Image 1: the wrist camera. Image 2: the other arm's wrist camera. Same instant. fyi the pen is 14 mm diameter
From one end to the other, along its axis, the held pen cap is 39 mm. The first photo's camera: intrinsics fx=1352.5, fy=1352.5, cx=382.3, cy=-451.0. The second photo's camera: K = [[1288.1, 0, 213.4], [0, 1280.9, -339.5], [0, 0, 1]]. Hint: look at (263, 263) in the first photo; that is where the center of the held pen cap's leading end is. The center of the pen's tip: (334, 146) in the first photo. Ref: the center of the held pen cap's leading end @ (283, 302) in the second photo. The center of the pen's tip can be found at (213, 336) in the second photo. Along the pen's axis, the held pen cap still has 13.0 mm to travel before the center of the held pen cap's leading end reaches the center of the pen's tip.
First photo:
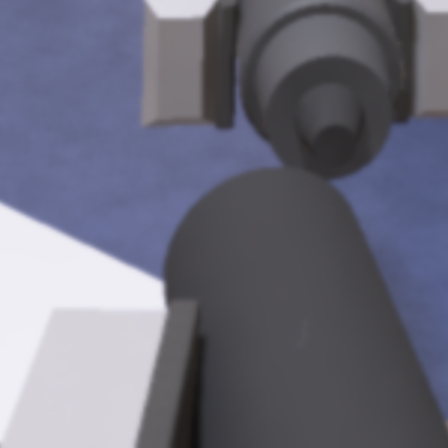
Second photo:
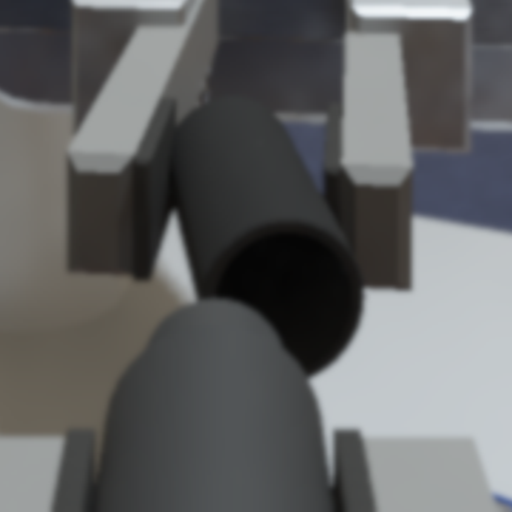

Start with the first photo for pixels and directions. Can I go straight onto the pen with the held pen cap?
No. Swing the held pen cap's tail end 7° left, pivoting on its leading end. Move the held pen cap 7.5 mm right and 2.3 mm towards the camera. Then guide it straight on.
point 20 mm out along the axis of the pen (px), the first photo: (357, 268)
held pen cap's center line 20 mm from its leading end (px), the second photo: (252, 220)
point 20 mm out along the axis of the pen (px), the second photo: (213, 238)
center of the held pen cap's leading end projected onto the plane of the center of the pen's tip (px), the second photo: (291, 373)
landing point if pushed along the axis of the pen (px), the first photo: (258, 184)
